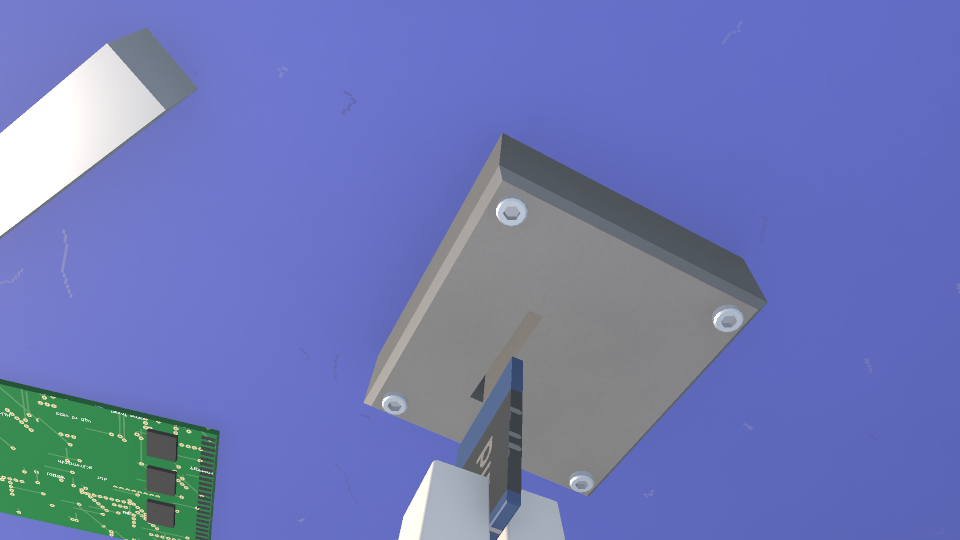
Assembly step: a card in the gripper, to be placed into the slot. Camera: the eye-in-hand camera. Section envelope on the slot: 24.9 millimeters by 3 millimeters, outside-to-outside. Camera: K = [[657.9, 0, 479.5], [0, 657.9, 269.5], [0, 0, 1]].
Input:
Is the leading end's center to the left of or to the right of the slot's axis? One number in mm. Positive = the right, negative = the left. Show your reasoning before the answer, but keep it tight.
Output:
Leading end at [489, 405], slot at [505, 358]
Gap along the axis ≈ 12.9 mm
Pushed straight in, it lands at [492, 361]
Its miss has a component of 12.4 px to the left
Scale that way ≈ 5.05 px/mm
Offset = 12.4 / 5.05 = 2.5 mm
So: -2.5
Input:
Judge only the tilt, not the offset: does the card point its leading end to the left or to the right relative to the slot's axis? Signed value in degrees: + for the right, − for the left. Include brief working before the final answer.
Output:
Leading end at [489, 405]
10 mm back along its center line: [485, 444]
If it were straight, that would be at [486, 446]
The difference has a component of 0.2 px to the left
At about 5.93 px/mm, that's 0.2 / 5.93 = 0.0 mm
Its rear end leans asin(0.0 / 10) = 0° that way
So: 0
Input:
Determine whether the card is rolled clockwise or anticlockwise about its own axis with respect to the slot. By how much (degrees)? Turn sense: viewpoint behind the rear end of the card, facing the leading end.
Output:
anticlockwise, 3°
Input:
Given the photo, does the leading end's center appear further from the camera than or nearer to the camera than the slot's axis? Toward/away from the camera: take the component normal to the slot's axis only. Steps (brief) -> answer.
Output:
Leading end at [489, 405], slot at [505, 358]
Gap along the axis ≈ 12.9 mm
Pushed straight in, it lands at [492, 361]
Its miss has a component of 3.3 px further from the camera
Scale that way ≈ 3.97 px/mm
Offset = 3.3 / 3.97 = 0.8 mm
So: further
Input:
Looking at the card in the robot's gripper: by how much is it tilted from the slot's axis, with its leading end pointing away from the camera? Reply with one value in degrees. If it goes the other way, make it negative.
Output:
2
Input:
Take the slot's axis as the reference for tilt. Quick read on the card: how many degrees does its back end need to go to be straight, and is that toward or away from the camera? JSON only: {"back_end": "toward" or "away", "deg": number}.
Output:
{"back_end": "away", "deg": 2}
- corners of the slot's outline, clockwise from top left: [529, 310], [543, 316], [483, 402], [469, 397]
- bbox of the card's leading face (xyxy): [458, 355, 523, 451]
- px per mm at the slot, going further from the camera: 4.0
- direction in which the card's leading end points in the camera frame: [0.07, -0.48, 0.88]
